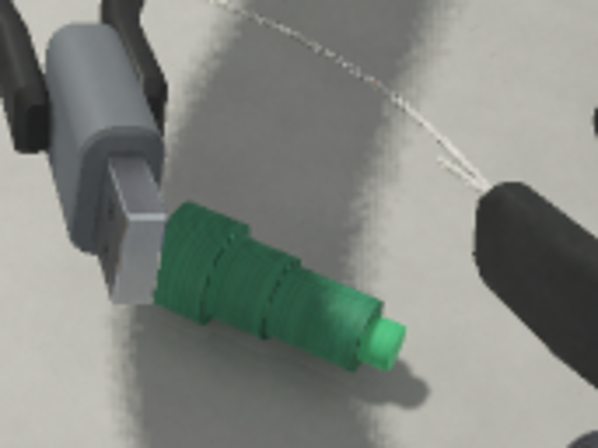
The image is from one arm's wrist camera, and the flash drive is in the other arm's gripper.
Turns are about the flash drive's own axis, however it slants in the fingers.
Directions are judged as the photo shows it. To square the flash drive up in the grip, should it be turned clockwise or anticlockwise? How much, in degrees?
4.3° anticlockwise

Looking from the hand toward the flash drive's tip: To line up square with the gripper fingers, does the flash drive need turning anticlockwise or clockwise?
clockwise

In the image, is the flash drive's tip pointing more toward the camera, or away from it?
toward
